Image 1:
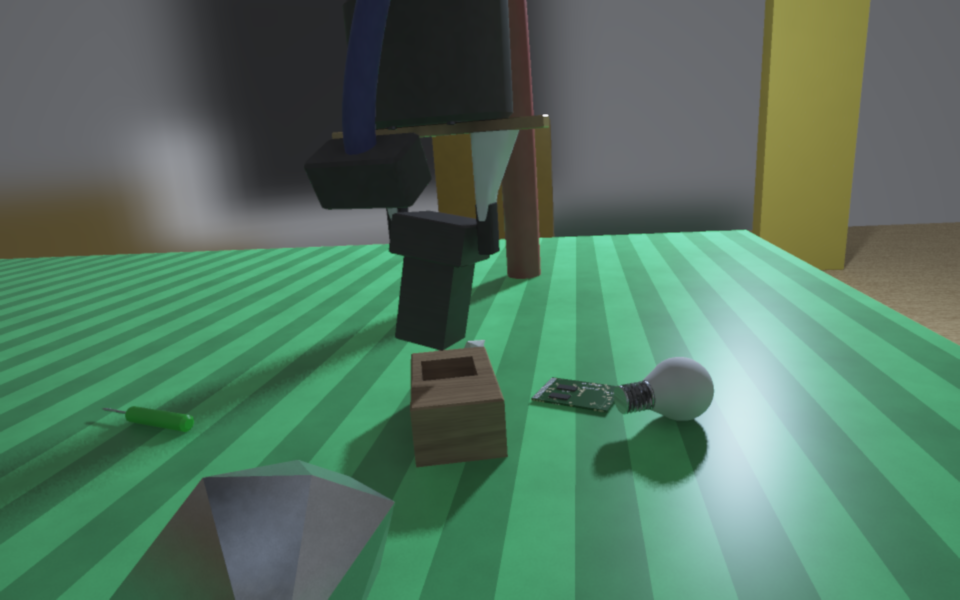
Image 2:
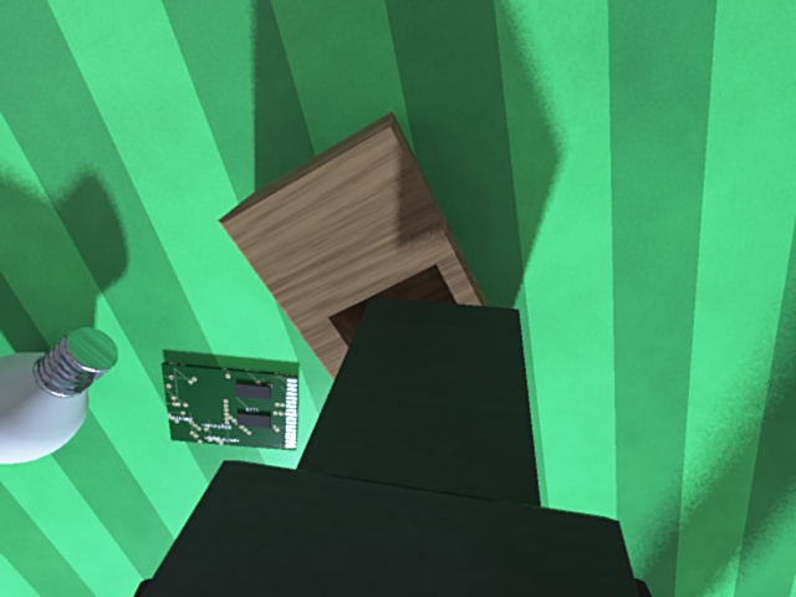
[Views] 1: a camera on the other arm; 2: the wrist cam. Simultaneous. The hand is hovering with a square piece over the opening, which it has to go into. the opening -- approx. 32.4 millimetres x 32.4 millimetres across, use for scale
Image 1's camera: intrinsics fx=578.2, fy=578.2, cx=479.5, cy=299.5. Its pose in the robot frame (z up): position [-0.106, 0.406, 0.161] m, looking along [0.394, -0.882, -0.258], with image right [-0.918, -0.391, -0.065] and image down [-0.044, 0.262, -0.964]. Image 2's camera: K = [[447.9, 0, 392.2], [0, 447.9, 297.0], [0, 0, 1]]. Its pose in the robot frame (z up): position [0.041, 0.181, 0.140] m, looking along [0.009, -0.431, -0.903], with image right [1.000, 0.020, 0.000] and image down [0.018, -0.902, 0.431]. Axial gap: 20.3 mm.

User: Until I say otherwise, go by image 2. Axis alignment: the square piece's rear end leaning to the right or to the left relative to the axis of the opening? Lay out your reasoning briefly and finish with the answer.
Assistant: Tip at [440, 357]
50 mm back along its center line: [406, 590]
If it were straight, that would be at [477, 575]
The difference has a component of 72.9 px to the left
At about 7.7 px/mm, that's 72.9 / 7.7 = 9.5 mm
Its rear end leans asin(9.5 / 50) = 11° that way, so its tip points to the right
=> Left
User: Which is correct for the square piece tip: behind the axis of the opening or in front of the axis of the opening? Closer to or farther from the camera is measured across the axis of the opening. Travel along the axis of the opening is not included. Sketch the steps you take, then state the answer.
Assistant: Image 2: tip at [440, 357], opening at [409, 338]
Image 1: tip at [430, 339], opening at [448, 368]
Let g be the gap along the axis, d the offset away from image 2's camera, and s the offset to the right in image 2
s ≈ 7.1 mm
In image 2 it looks 4.8 mm out along the axis: 0.51 g + 0.86 d - 0.05 s = 4.8
In image 1 it looks 17.7 mm out along the axis: 0.93 g + 0.34 d + 0.12 s = 17.7
Solving: g = 20.3 mm, d = -6.1 mm
=> In front
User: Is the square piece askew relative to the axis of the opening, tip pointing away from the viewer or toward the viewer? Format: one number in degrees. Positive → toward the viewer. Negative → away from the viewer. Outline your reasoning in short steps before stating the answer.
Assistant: If it were straight, the square piece would be seen about 34° from end-on
It's seen about 38° from end-on
Its rear end leans 38 - 34 = 4° away from the viewer, so its tip points toward the viewer
=> 4
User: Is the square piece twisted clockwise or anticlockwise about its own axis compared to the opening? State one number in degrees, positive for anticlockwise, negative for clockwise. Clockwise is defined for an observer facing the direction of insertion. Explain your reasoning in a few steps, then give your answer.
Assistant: Across its tip, its midline runs from [378, 351] to [504, 364]
Matched to the opening, that would run from [386, 374] to [500, 339]
So it's rolled about 28° clockwise
=> -28
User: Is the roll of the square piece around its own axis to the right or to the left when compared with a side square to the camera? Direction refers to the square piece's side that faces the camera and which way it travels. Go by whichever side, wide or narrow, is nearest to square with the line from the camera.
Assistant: Left
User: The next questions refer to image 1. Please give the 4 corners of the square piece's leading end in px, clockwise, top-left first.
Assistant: [397, 339], [420, 328], [462, 339], [442, 351]
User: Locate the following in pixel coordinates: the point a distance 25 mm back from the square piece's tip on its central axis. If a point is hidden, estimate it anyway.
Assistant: [435, 297]
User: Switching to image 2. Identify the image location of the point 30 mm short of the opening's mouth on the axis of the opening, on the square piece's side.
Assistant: [413, 410]
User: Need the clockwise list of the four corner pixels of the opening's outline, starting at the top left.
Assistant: [327, 317], [436, 263], [486, 358], [385, 402]
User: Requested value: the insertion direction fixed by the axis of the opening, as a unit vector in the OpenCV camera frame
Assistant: [0.00, -0.43, 0.90]
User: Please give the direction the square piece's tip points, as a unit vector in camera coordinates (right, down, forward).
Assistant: [0.18, -0.51, 0.84]
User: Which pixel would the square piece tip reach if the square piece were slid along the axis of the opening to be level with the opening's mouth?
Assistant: [432, 315]
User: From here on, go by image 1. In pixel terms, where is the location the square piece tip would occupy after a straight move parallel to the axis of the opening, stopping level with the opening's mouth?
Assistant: [433, 371]
